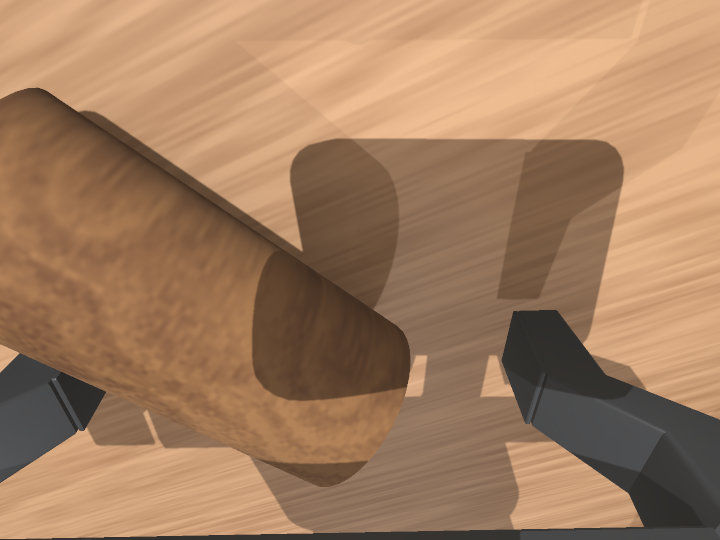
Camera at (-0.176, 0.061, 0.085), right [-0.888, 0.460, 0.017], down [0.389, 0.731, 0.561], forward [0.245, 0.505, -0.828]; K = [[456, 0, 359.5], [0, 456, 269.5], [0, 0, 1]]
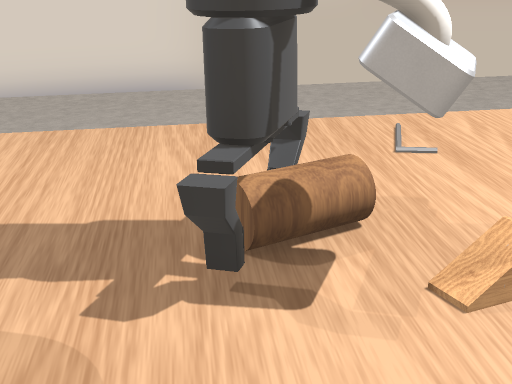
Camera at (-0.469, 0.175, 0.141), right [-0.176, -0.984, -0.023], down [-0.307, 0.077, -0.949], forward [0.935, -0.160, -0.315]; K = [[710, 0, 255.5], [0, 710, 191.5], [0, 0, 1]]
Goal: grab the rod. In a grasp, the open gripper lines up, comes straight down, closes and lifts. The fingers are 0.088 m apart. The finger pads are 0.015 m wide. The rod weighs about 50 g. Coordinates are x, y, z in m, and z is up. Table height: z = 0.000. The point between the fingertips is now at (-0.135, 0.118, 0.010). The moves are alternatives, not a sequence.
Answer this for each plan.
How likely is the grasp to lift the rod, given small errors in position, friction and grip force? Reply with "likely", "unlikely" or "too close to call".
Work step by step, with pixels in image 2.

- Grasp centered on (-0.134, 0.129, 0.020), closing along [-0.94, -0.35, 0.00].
Open fingertips: (197, 186) and (282, 235)
Their height above the table: 0.020 m
Way in: clear.
The fingers overlap it by 0.017 m from their tips.
Width at the pads: 0.036 m
Once gripped, the pads press on it about 5° from head-on.
Weight: about 50 g
Center of mass: (297, 200), 0.035 m horizontally from the middle of where it's gripped
The pads can hold that.
Answer: likely

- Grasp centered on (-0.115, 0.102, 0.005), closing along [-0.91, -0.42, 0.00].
Open fingertips: (236, 198) and (334, 243)
Their height above the table: 0.005 m
Way in: clear.
The fingers overlap it by 0.032 m from their tips.
Width at the pads: 0.036 m
Once gripped, the pads press on it head-on.
Weight: about 50 g
Center of mass: (297, 200), 0.002 m horizontally from the middle of where it's gripped
The pads can hold that.
Answer: likely

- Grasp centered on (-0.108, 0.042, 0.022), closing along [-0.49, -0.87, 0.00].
Open fingertips: (306, 172) and (464, 184)
Their height above the table: 0.022 m
Way in: clear.
The fingers overlap it by 0.015 m from their tips.
They only catch its edge, so the first finger pushes it aside.
Answer: unlikely

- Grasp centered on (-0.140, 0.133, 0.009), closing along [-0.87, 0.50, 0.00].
Open fingertips: (193, 269) and (259, 205)
Their height above the table: 0.009 m
Way in: clear.
The fingers overlap it by 0.028 m from their tips.
They meet a corner or a slope.
That's too steep for friction to hold.
Answer: unlikely

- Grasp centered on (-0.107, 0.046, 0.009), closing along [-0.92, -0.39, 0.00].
Open fingertips: (325, 181) and (431, 222)
Their height above the table: 0.009 m
Way in: clear.
Between the pads: nothing. They close 0.006 m to the side of it.
Answer: unlikely

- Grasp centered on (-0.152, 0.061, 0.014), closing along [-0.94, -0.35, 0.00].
Open fingertips: (323, 197) and (438, 249)
Their height above the table: 0.014 m
Way in: a finger hits the rod at (333, 157).
Answer: unlikely
